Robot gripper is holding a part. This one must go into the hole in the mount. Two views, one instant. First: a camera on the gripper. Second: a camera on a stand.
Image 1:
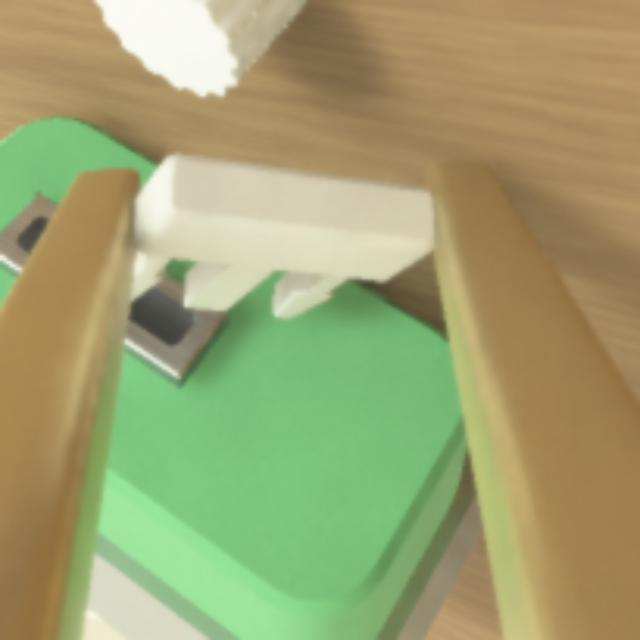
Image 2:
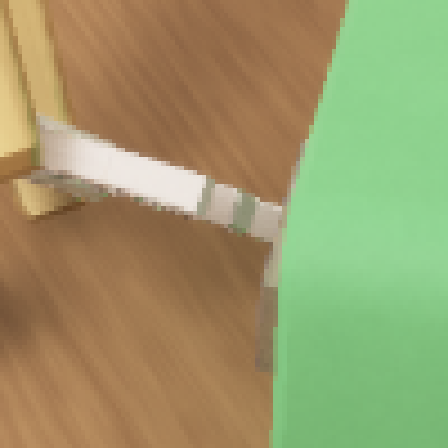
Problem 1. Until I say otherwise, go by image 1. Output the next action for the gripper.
Tilt the part's tail end 16 deg left and 17 deg to the far side, pivoting on its leading end. Twist it 35 deg clockwise, as seen from its tail end. Shift the part 12.9 mm left and 8.6 mm to the far side. Then push it straight in.

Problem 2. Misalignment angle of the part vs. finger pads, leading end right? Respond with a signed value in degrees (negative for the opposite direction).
-19

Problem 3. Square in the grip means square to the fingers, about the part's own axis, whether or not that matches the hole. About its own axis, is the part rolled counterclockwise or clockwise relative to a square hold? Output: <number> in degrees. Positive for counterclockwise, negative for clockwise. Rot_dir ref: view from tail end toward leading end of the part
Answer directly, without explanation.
-2
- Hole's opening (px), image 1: (104, 278)
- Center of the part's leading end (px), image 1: (204, 293)
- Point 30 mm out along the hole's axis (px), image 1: (75, 159)
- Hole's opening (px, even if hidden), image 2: (279, 252)
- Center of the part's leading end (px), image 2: (245, 212)
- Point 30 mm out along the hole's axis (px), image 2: (19, 229)
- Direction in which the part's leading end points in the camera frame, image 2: [0.79, 0.31, -0.53]
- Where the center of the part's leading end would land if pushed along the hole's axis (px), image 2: (296, 217)
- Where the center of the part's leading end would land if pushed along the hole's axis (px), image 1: (207, 313)
